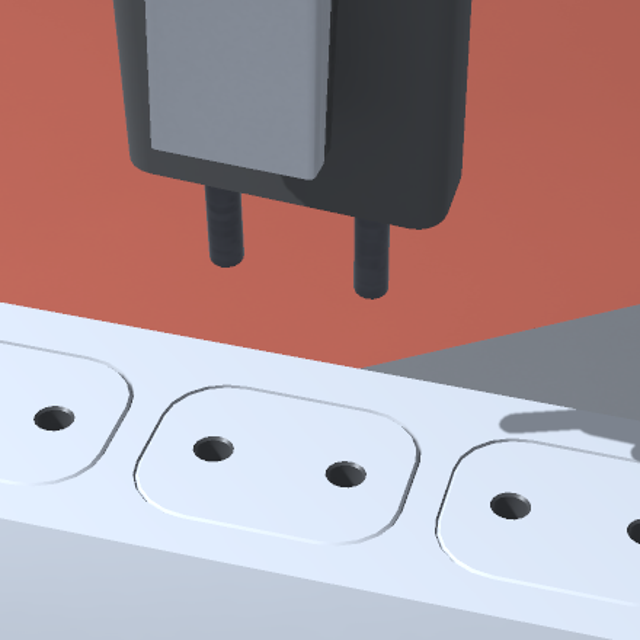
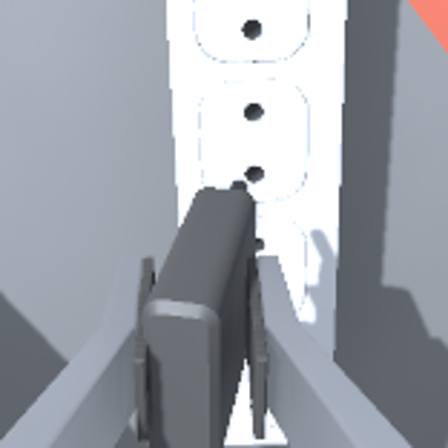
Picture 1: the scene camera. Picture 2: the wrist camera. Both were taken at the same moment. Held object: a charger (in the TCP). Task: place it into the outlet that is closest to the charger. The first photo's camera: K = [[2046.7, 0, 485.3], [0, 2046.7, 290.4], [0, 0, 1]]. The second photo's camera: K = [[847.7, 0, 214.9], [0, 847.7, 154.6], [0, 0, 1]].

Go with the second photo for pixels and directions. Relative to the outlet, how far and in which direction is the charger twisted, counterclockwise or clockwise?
It's twisted 2° clockwise.
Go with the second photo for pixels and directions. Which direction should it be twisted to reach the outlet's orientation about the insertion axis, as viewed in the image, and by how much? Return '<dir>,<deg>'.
counterclockwise,2
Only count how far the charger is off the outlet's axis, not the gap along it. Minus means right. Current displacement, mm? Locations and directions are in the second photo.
6.1 mm
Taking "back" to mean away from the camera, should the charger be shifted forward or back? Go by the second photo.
forward
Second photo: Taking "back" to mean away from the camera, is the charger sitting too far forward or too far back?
too far back
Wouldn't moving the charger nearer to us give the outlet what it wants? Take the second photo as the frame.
Yes
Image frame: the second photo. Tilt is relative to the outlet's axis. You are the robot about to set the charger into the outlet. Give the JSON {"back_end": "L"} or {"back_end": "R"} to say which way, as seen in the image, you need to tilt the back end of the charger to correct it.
{"back_end": "R"}
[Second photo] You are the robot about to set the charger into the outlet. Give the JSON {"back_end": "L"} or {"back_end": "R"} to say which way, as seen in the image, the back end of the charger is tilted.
{"back_end": "L"}
